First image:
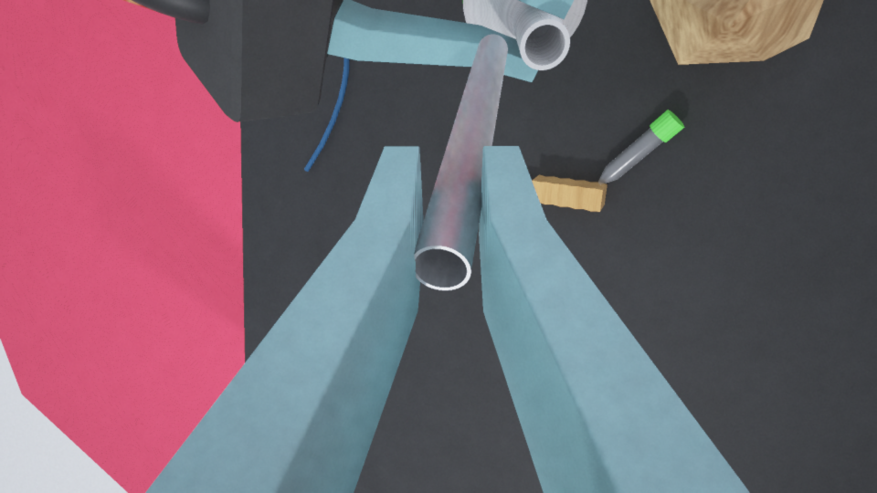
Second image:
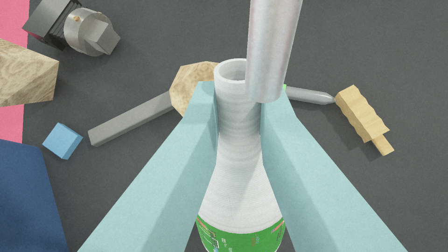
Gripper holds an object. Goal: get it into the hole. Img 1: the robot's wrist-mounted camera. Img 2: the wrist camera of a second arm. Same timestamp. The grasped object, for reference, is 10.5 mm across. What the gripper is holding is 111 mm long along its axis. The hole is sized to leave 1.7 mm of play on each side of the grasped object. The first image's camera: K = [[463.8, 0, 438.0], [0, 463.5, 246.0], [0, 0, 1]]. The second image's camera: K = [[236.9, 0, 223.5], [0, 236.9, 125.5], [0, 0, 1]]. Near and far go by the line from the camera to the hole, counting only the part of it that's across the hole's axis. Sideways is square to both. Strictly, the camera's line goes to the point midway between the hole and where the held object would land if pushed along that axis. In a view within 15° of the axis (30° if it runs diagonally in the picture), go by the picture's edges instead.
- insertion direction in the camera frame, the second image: [0.05, 0.74, 0.67]
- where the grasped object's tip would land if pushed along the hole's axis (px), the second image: [262, 98]
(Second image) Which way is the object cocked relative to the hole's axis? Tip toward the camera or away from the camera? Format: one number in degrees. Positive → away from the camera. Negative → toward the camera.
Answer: 7
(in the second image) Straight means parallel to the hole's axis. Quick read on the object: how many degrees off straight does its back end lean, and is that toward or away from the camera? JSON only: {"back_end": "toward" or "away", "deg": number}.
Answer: {"back_end": "toward", "deg": 7}
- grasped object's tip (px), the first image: [492, 50]
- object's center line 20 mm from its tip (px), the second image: [273, 21]
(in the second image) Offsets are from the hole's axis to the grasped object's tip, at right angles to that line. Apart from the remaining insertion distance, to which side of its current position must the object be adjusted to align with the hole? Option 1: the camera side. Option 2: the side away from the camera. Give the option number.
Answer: 2
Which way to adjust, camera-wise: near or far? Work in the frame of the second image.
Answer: Far.
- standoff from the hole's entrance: 3.0 mm
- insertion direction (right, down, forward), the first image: [0.03, -0.66, 0.75]
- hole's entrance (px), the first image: [544, 45]
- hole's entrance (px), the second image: [238, 69]
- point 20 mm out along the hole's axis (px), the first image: [553, 66]
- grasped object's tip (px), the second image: [262, 90]
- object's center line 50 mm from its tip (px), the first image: [477, 112]
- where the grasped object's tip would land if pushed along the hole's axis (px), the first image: [492, 47]
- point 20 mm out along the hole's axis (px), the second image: [237, 8]
